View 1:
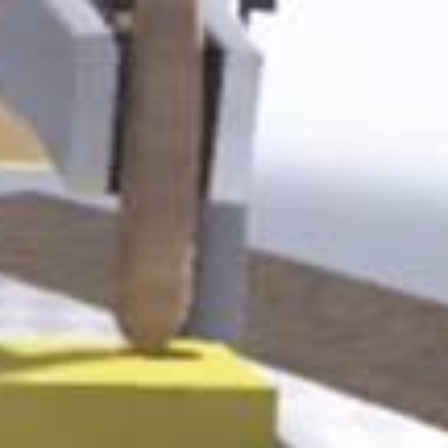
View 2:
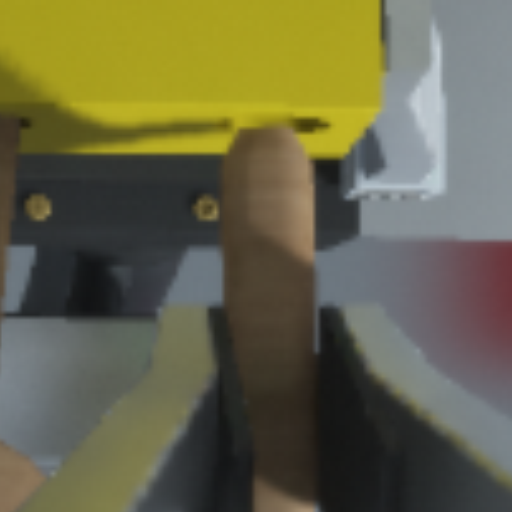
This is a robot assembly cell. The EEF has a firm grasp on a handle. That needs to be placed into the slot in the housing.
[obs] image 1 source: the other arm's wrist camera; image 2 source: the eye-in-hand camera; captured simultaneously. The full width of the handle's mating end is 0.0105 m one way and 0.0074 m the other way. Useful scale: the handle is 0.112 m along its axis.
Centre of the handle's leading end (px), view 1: (145, 343)
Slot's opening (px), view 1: (157, 353)
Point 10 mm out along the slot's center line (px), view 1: (161, 279)
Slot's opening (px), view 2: (273, 125)
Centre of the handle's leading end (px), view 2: (264, 129)
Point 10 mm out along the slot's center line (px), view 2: (273, 212)
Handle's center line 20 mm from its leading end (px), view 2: (269, 309)
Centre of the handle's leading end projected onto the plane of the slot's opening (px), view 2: (264, 121)
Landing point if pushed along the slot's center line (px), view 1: (145, 350)
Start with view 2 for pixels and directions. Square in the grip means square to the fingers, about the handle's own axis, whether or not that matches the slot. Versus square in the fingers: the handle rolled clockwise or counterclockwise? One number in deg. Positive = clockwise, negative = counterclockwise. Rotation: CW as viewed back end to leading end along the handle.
-8
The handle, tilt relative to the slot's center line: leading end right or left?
Left
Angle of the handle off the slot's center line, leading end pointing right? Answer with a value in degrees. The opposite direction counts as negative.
-2
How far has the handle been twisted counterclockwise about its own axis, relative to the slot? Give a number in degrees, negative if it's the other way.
8
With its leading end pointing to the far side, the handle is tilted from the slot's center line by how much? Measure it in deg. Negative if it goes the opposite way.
-2
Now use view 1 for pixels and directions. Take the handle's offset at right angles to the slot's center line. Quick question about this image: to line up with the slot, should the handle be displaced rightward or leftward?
It should be displaced rightward.
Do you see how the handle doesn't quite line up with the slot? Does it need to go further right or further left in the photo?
It needs to go further right.
